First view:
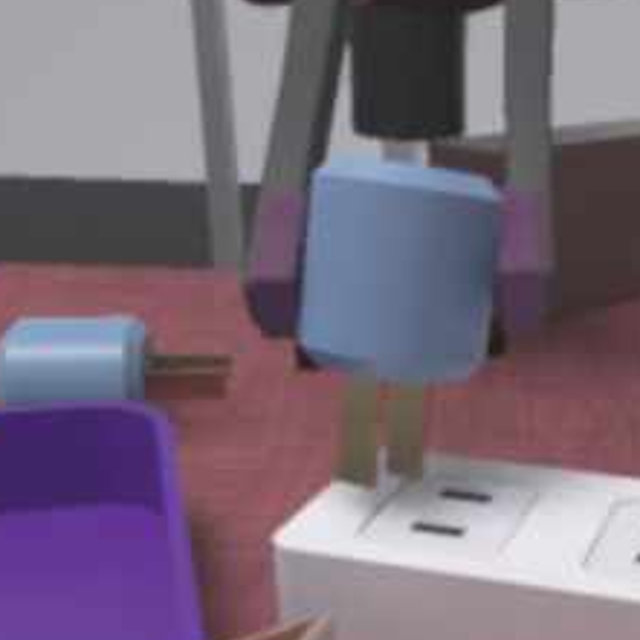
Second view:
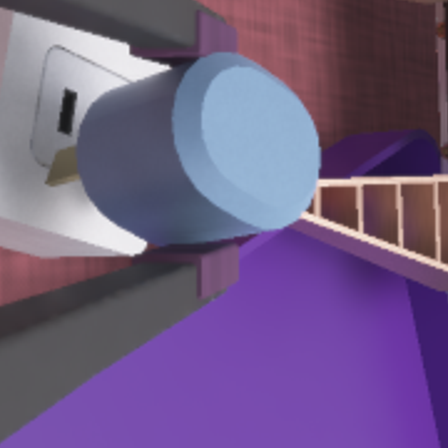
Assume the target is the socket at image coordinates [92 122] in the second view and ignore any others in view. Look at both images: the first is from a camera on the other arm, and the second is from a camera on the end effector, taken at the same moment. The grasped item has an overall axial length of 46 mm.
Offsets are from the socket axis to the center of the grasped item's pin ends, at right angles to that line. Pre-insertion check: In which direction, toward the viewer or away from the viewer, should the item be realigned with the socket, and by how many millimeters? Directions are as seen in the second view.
Away from the viewer, 6 mm
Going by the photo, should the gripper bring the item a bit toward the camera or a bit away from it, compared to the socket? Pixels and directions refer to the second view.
A bit away from the camera, 6 mm.
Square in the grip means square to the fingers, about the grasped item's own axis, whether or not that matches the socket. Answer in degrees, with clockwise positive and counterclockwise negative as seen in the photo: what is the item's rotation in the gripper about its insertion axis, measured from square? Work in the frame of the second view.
+27°
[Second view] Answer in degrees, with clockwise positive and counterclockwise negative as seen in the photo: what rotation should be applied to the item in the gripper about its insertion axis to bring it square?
-27°
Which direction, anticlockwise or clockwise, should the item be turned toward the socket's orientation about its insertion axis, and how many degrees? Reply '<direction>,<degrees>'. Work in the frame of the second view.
anticlockwise,13
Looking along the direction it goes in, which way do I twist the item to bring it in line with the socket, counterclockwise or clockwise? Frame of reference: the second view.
Twist it 13° counterclockwise.
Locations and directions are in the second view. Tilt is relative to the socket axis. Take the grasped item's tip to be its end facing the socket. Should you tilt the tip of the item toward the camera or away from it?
toward
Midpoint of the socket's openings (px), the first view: (452, 512)
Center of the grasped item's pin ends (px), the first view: (380, 481)
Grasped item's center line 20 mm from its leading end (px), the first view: (393, 350)
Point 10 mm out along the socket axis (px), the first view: (452, 449)
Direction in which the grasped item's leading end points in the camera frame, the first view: [-0.14, 0.96, 0.24]
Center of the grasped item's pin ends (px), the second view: (82, 185)
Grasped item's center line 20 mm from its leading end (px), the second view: (153, 166)
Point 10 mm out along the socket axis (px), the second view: (135, 118)
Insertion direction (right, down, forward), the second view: [-0.86, 0.06, 0.50]
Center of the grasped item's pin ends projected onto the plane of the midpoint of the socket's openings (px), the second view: (72, 185)
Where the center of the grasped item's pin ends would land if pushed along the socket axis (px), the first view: (380, 495)
